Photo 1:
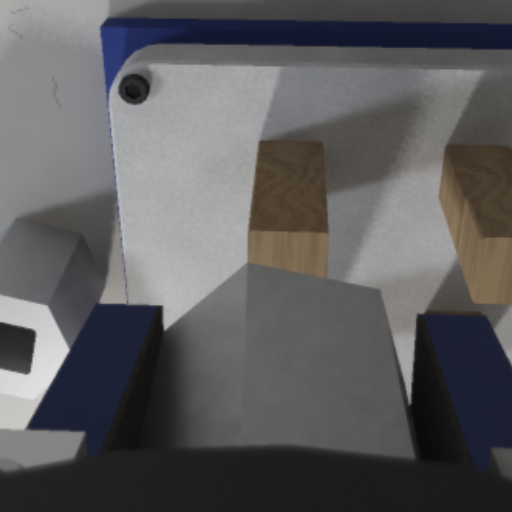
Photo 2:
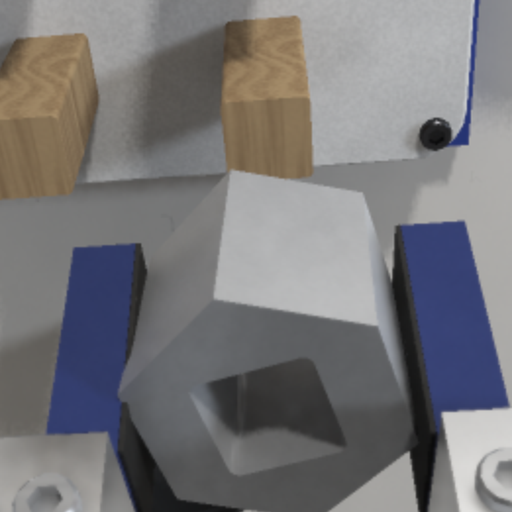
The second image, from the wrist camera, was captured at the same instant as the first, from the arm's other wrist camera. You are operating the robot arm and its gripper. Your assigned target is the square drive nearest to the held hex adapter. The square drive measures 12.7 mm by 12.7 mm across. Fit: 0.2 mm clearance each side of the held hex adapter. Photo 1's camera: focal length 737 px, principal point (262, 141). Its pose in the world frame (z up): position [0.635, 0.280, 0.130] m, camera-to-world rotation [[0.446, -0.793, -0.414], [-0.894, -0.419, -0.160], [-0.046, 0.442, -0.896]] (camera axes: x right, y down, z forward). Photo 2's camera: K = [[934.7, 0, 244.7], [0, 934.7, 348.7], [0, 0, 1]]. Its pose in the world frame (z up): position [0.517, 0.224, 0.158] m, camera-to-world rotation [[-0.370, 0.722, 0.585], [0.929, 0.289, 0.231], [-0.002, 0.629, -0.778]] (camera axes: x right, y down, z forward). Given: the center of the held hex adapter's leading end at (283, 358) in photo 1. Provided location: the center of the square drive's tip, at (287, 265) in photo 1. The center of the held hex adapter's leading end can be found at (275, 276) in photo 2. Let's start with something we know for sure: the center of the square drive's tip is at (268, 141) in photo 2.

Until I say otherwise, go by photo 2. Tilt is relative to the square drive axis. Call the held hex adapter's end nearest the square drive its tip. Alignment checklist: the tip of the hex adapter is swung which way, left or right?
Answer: right
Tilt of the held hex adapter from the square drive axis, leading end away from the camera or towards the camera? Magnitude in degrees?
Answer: 2° away
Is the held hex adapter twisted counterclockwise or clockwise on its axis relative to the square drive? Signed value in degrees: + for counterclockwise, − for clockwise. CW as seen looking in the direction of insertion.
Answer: 16
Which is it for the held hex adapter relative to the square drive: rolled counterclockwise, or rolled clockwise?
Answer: Counterclockwise
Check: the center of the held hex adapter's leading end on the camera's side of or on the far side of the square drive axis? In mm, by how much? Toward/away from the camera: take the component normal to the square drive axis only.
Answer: 5.3 mm to the far side
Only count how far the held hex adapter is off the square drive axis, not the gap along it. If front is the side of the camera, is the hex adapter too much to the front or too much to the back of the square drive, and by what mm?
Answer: Too much to the back, 5.3 mm.
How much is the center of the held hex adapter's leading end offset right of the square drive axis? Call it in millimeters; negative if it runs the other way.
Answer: 0.3
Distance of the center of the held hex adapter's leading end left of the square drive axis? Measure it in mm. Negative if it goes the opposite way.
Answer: -0.3
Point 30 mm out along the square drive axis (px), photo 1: (283, 410)
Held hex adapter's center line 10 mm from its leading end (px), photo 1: (285, 425)
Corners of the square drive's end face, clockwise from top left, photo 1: (247, 230), (329, 232), (326, 298), (247, 296)
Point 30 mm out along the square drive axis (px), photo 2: (272, 255)
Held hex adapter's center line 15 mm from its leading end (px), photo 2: (272, 348)
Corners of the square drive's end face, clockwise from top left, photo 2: (219, 103), (310, 96), (313, 177), (228, 183)
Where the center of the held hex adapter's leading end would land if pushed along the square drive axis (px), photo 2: (271, 173)
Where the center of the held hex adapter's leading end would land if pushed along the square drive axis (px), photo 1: (287, 237)
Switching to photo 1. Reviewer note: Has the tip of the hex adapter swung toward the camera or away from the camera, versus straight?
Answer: The tip has swung 2° toward the camera.
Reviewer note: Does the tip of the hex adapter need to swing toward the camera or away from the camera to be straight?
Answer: The tip needs to swing 2° away from the camera.
